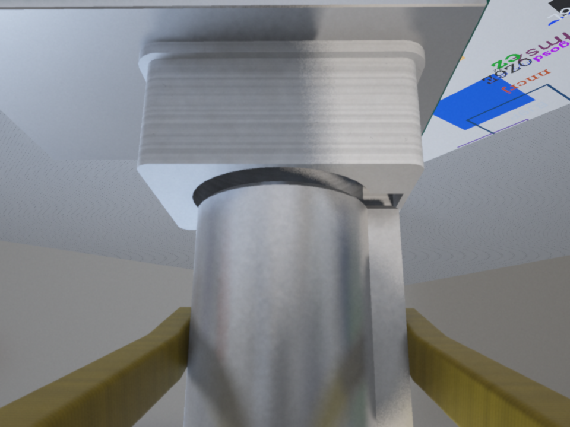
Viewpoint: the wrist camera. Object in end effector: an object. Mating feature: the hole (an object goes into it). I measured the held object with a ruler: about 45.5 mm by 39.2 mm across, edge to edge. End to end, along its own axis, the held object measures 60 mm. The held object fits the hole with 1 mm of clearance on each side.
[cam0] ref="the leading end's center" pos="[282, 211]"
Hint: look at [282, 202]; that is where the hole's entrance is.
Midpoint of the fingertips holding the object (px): [296, 327]
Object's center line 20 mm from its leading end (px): [282, 296]
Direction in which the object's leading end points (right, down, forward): [0.01, -0.95, 0.32]
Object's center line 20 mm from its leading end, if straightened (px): [281, 296]
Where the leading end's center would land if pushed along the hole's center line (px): [282, 204]
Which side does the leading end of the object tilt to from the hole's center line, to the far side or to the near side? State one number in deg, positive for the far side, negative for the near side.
0
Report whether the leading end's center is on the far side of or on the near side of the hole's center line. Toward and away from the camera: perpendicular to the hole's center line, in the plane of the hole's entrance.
Far side
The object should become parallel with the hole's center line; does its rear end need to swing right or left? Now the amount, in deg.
0 degrees
